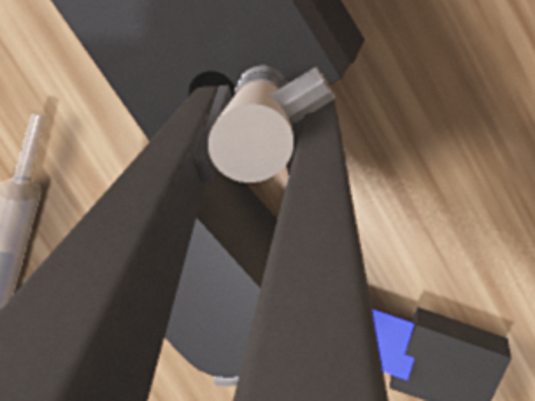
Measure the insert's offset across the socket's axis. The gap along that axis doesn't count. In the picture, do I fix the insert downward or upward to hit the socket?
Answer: Fix it downward in the picture.
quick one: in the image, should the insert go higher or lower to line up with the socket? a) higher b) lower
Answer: b
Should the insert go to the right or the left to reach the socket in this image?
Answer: The left
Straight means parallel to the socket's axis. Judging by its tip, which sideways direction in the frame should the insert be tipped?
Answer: Right
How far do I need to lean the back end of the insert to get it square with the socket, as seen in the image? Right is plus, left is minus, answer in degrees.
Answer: -12°
